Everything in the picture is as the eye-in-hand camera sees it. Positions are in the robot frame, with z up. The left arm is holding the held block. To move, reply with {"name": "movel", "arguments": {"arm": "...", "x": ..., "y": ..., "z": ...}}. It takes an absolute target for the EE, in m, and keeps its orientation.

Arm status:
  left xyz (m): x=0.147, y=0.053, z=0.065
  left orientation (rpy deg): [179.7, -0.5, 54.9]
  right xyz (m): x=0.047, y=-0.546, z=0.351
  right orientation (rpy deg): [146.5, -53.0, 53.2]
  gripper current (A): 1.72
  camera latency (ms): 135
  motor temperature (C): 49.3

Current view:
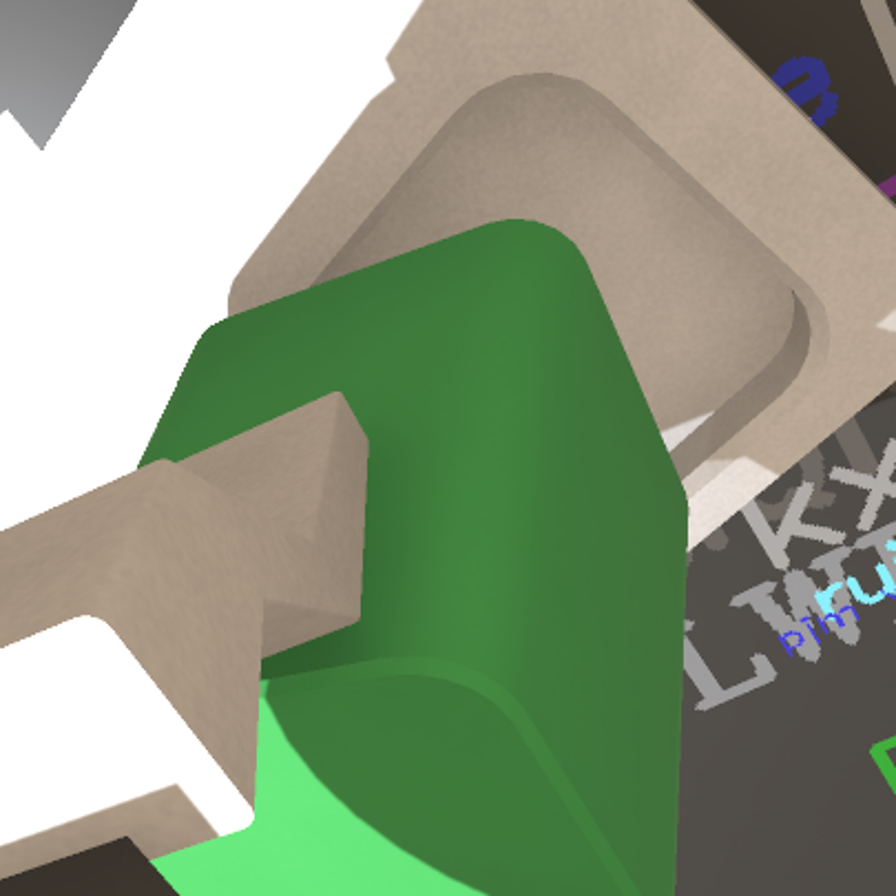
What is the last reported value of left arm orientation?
[179.7, -0.5, 54.9]
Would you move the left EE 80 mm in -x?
{"name": "movel", "arguments": {"arm": "left", "x": 0.067, "y": 0.053, "z": 0.065}}
